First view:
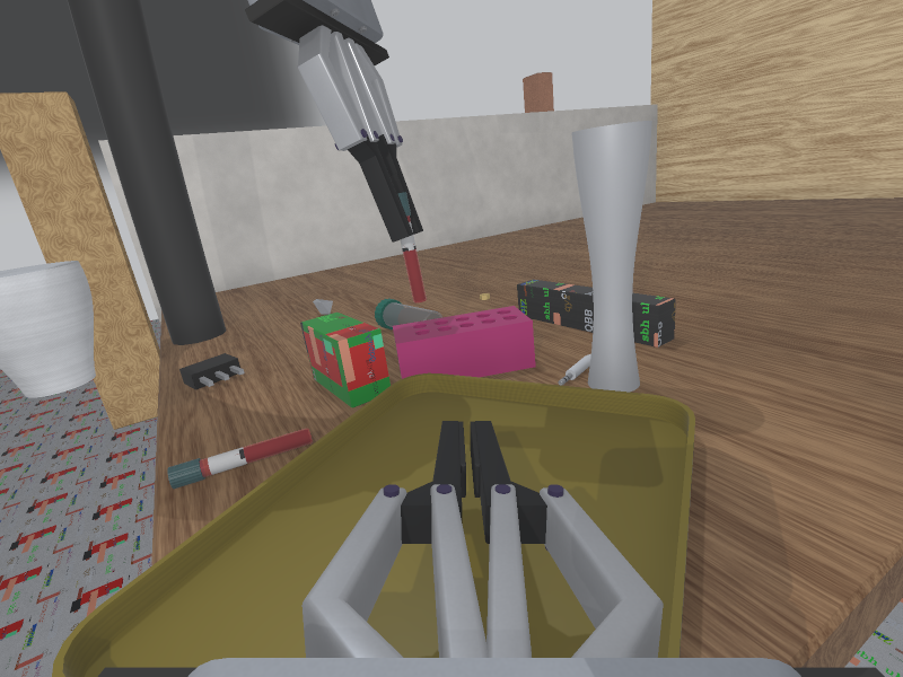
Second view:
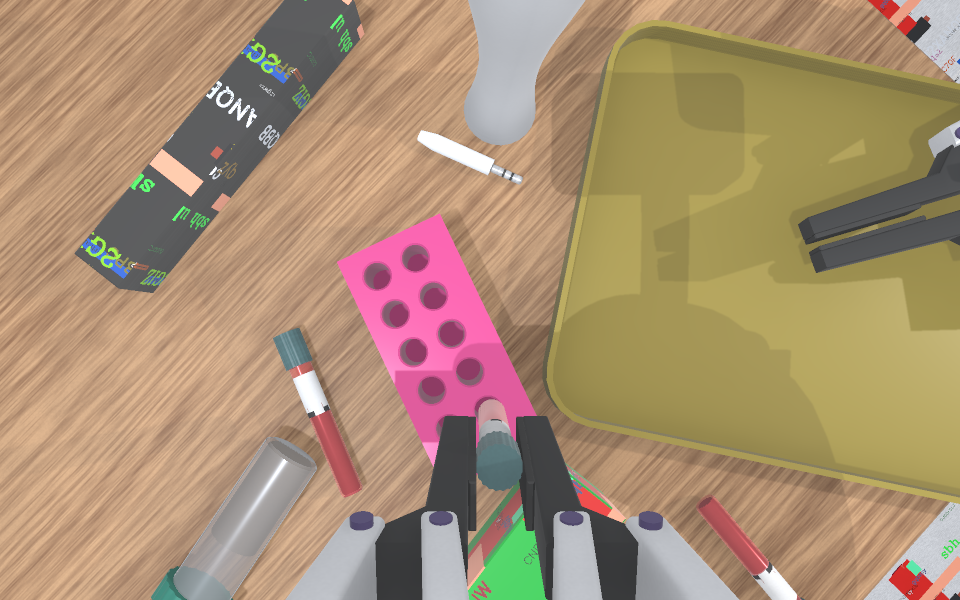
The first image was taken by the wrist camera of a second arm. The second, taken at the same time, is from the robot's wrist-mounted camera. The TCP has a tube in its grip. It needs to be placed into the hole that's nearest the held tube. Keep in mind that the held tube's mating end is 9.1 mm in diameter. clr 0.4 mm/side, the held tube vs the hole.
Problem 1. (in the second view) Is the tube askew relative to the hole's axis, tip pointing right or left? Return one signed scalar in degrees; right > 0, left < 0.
1

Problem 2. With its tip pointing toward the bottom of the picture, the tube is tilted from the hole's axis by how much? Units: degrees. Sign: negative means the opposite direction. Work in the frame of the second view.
-4

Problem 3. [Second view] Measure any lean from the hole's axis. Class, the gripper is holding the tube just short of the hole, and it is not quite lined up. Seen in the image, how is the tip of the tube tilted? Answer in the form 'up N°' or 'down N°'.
up 4°

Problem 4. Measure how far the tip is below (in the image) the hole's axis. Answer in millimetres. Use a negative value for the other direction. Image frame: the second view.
-1.8

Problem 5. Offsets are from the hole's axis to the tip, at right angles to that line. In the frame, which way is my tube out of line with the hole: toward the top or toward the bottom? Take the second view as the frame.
top
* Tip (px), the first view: (420, 301)
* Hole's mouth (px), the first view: (422, 332)
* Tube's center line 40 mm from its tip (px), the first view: (407, 241)
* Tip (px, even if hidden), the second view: (491, 412)
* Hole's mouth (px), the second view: (487, 410)
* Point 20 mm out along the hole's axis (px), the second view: (490, 417)
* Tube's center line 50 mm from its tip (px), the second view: (496, 447)
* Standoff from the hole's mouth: 21.9 mm
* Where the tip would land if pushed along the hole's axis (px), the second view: (488, 405)
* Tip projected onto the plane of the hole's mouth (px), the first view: (424, 332)
